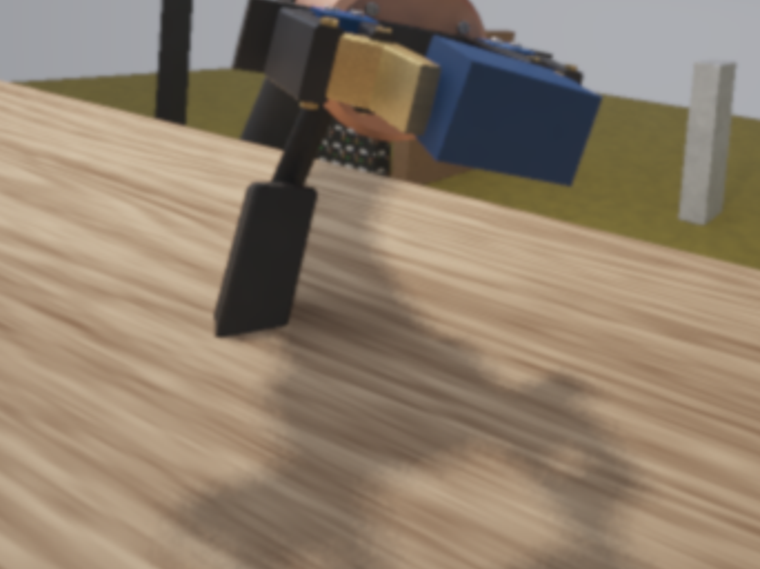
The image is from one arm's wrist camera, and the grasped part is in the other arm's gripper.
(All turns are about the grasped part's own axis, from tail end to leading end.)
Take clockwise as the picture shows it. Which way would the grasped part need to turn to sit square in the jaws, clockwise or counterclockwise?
Counterclockwise
